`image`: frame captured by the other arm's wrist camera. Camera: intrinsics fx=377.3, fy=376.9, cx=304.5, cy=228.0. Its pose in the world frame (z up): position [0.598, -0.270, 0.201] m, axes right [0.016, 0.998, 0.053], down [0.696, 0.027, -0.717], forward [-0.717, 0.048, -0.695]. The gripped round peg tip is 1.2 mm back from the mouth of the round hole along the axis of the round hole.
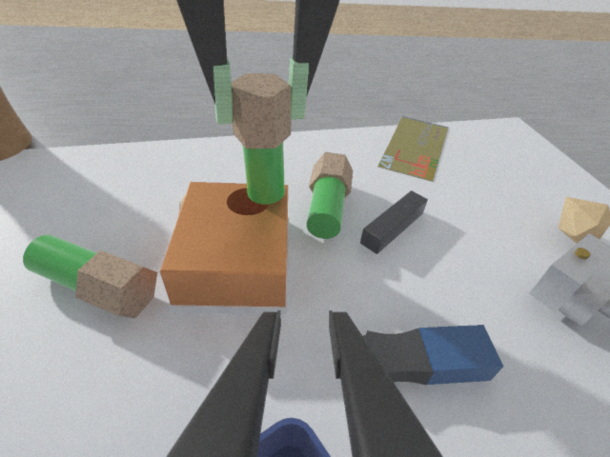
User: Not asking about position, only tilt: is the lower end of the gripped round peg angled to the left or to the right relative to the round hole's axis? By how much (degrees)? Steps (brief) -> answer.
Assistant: Lower end at [266, 192]
50 mm back along its center line: [261, 125]
If it were straight, that would be at [264, 125]
The difference has a component of 3.1 px to the left
At about 1.72 px/mm, that's 3.1 / 1.72 = 1.8 mm
Its back end leans asin(1.8 / 50) = 2° that way, so its lower end points to the right
Final answer: 2 deg right

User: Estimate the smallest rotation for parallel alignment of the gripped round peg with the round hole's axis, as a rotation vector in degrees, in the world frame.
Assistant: [-2, 0, 0]

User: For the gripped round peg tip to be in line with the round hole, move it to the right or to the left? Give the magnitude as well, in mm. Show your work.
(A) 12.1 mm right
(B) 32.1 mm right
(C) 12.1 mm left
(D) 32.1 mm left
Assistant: Lower end at [266, 192], round hole at [248, 200]
Gap along the axis ≈ 1.2 mm
Pushed straight in, it lands at [266, 193]
Its miss has a component of 18.2 px to the right
Scale that way ≈ 1.5 px/mm
Offset = 18.2 / 1.5 = 12.1 mm
Final answer: C

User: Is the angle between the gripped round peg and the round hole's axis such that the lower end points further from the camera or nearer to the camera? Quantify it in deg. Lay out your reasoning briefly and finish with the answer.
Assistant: Lower end at [266, 192]
50 mm back along its center line: [261, 125]
If it were straight, that would be at [264, 125]
The difference has a component of 0.1 px nearer to the camera
At about 0.86 px/mm, that's 0.1 / 0.86 = 0.1 mm
Its back end leans asin(0.1 / 50) = 0° that way
Final answer: 0 deg

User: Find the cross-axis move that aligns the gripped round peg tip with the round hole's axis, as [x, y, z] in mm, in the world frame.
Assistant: [8.3, -11.3, 0.0]

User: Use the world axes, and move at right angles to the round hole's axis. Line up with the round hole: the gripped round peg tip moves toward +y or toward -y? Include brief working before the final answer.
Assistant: Move to the right ≈ -12.1 mm, along [-0.10, 0.99, 0.00]
Move further from the camera ≈ -7.1 mm, along [-0.99, -0.10, 0.00]
y: -12.1 × 0.99 + -7.1 × -0.1 = -11.3 mm
Final answer: -y

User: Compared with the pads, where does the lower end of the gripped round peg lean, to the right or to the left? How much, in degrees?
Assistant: 4 deg right

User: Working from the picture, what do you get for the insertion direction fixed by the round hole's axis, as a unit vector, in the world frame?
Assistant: [0.00, 0.00, -1.00]

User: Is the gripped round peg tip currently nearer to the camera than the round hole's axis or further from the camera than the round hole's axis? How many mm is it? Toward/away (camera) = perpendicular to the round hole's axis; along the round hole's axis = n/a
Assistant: 7.1 mm further

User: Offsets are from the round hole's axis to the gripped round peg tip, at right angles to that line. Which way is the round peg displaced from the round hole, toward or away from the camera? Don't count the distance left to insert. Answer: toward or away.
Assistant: away

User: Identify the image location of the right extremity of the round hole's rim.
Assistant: [270, 200]

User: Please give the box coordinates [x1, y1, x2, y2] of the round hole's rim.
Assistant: [226, 187, 269, 215]

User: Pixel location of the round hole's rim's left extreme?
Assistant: [226, 201]

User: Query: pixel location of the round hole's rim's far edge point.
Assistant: [248, 187]

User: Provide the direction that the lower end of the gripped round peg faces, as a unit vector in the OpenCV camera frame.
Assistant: [-0.02, 0.71, 0.70]

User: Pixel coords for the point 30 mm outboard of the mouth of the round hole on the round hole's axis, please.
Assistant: [245, 163]

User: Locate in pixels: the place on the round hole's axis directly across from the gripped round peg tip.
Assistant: [248, 199]
